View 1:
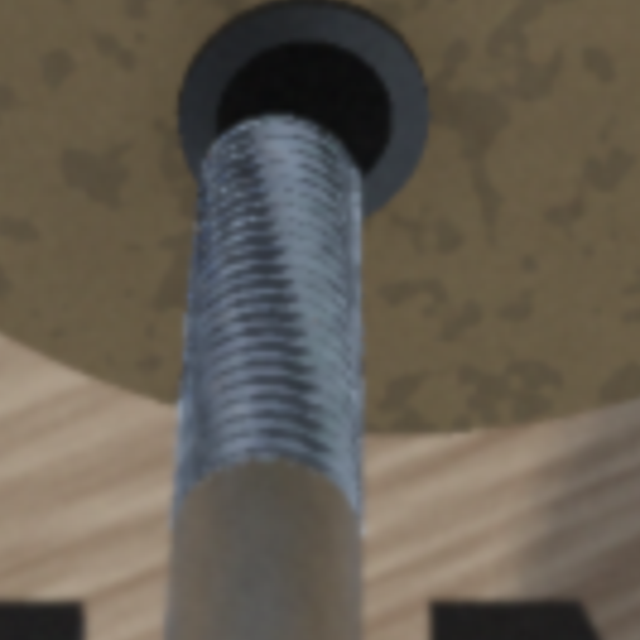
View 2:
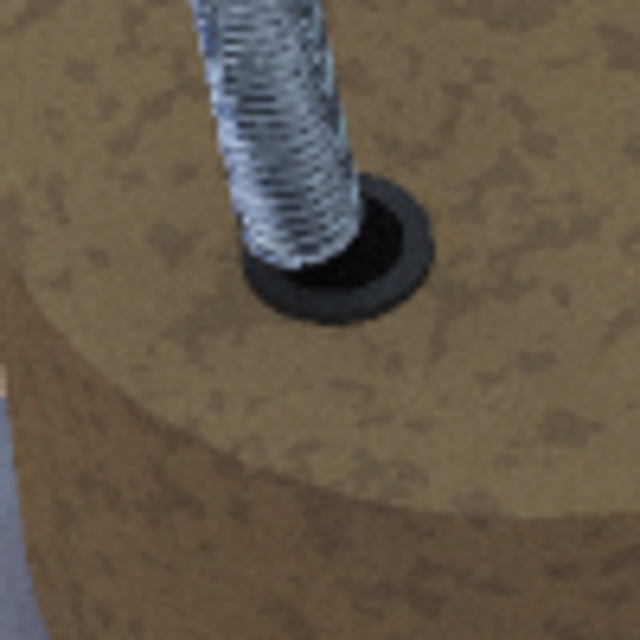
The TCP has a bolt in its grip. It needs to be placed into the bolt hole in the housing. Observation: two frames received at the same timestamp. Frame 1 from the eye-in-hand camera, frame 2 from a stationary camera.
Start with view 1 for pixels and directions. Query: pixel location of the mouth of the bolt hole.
(304, 121)
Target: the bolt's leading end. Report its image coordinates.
(278, 184)
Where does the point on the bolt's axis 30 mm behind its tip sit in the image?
(265, 564)
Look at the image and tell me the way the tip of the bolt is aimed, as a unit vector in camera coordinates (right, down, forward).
[0.00, -0.30, 0.95]
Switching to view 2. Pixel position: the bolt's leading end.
(301, 223)
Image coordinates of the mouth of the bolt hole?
(336, 241)
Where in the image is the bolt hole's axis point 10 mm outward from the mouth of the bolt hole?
(327, 135)
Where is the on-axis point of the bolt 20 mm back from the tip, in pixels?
(256, 7)
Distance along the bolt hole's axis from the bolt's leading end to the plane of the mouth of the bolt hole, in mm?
2.9 mm
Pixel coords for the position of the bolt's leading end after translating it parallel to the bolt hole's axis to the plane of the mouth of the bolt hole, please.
(303, 254)
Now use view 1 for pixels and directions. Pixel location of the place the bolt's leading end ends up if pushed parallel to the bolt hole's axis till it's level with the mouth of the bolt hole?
(275, 156)
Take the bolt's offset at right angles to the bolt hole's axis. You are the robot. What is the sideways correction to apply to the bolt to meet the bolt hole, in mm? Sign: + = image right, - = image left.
+1.7 mm
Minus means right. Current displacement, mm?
1.7 mm
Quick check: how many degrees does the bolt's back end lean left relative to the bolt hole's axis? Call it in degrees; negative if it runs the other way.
5
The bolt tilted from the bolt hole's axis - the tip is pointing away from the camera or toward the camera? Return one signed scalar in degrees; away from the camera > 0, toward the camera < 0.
-1
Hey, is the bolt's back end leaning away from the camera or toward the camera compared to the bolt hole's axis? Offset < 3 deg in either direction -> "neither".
neither
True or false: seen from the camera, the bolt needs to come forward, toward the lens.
True
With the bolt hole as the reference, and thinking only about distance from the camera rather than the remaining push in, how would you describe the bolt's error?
Further from the camera than the target
